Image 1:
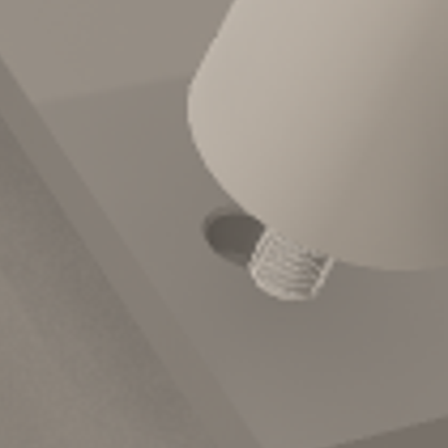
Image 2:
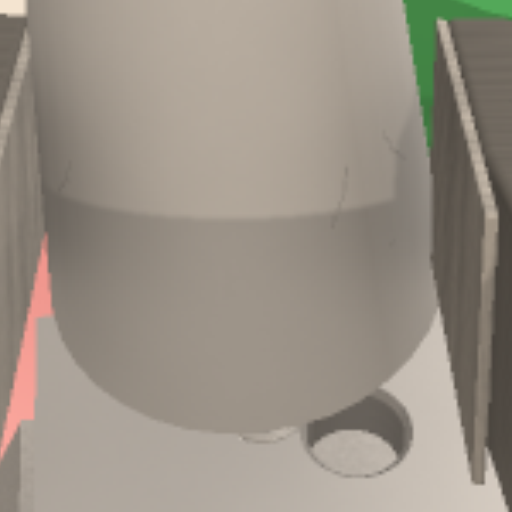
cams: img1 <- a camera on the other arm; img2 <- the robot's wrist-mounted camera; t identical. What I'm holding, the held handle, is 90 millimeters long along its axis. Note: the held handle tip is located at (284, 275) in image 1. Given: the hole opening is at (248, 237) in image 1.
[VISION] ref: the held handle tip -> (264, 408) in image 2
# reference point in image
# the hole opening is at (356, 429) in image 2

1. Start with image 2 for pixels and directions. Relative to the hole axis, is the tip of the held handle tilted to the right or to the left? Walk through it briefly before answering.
Tip at (264, 408)
30 mm back along its center line: (237, 192)
If it were straight, that would be at (270, 189)
The difference has a component of 33.0 px to the left
At about 12.4 px/mm, that's 33.0 / 12.4 = 2.7 mm
Its tail end leans asin(2.7 / 30) = 5° that way, so its tip points to the right
=> Right
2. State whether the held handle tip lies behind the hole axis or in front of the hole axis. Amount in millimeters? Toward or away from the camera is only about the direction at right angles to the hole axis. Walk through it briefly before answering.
Image 2: tip at (264, 408), hole at (356, 429)
Image 1: tip at (284, 275), hole at (248, 237)
Let g be the gap along the axis, d the offset away from image 2's camera, and s the offset to the right in image 2
s ≈ -8.3 mm
In image 2 it looks 1.1 mm out along the axis: 0.57 g + 0.82 d + 0.03 s = 1.1
In image 1 it looks -2.6 mm out along the axis: 0.77 g - 0.38 d + 0.52 s = -2.6
Solving: g = 2.3 mm, d = 0.1 mm
=> Behind, 0.1 mm
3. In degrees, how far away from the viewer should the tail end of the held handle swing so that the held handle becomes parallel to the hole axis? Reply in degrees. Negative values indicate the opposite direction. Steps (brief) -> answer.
If it were straight, the held handle would be seen about 35° from end-on
It's seen about 35° from end-on
Its tail end leans 35 - 35 = 0°
=> 0
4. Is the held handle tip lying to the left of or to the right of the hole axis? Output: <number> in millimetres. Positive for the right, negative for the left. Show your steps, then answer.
Tip at (264, 408), hole at (356, 429)
Gap along the axis ≈ 2.3 mm
Pushed straight in, it lands at (264, 423)
Its miss has a component of 92.0 px to the left
Scale that way ≈ 11.05 px/mm
Offset = 92.0 / 11.05 = 8.3 mm
=> -8.3
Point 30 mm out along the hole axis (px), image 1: (329, 17)
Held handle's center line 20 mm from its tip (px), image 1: (349, 144)
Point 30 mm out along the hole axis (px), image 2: (372, 214)
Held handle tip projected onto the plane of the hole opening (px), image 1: (278, 290)
